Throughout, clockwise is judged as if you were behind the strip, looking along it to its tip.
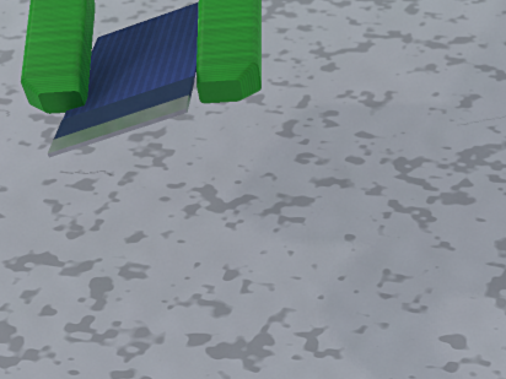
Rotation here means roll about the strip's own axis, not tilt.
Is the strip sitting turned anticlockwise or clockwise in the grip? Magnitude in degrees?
15.2° clockwise
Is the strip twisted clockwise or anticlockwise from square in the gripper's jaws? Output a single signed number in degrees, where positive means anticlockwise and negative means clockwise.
-15.2
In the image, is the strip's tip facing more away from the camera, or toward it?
toward
